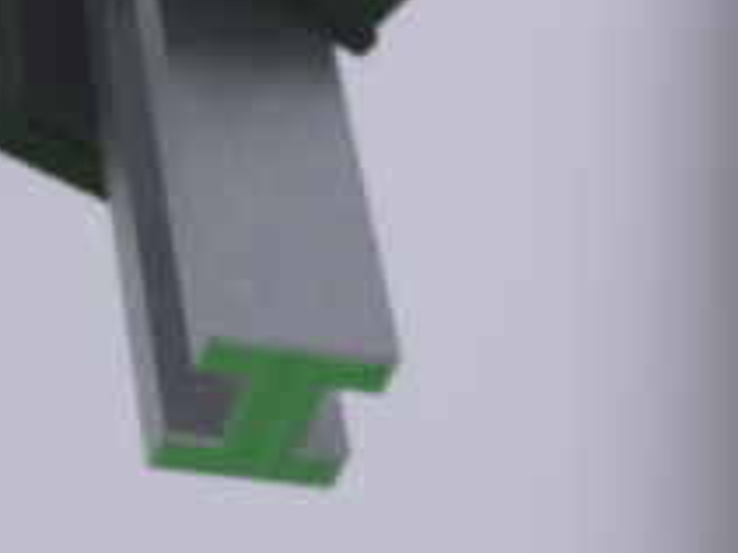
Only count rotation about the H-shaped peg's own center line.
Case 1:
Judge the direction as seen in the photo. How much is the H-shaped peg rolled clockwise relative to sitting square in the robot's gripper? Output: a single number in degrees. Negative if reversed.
-20

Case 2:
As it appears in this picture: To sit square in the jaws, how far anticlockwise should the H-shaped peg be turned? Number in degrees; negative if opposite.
-20
